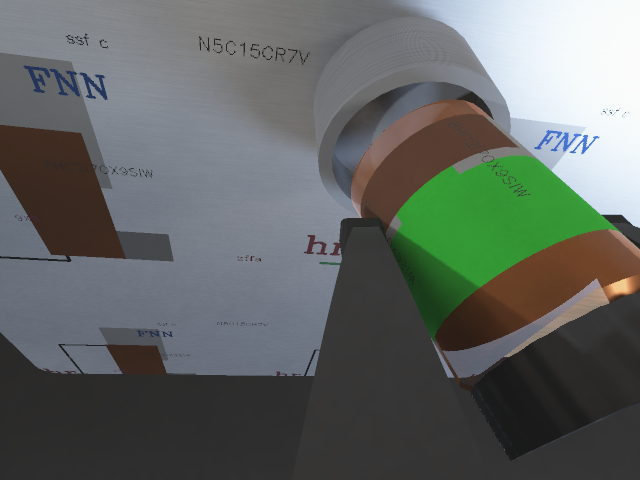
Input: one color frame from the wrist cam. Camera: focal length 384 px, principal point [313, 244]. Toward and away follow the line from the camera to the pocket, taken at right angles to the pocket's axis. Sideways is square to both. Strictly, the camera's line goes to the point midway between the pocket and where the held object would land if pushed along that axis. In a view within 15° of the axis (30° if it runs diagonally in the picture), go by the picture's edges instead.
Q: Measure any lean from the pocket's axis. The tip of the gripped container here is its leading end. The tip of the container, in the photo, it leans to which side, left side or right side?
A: left

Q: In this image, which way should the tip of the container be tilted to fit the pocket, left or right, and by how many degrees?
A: Right, 15.3 degrees

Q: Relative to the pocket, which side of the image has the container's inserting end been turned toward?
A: Left

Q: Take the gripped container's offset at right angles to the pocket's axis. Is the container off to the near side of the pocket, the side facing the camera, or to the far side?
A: near

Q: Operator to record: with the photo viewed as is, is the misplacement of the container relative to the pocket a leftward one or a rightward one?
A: Rightward

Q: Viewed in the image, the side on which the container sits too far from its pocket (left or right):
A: Right
